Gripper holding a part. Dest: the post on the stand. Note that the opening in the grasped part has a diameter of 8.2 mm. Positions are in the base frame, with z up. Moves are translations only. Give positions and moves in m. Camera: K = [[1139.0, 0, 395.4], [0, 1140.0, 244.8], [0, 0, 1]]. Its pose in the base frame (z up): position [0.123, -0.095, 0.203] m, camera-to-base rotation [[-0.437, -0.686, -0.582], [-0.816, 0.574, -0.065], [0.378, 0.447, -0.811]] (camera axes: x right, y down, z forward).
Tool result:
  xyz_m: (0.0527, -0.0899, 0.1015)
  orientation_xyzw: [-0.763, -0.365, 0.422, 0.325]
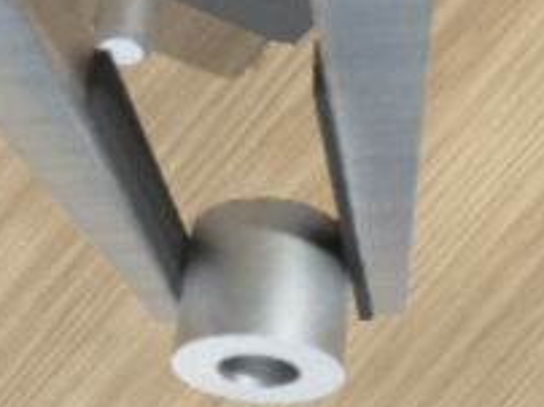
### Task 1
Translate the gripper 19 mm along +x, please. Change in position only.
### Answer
(0.0190, 0.0000, 0.0000)
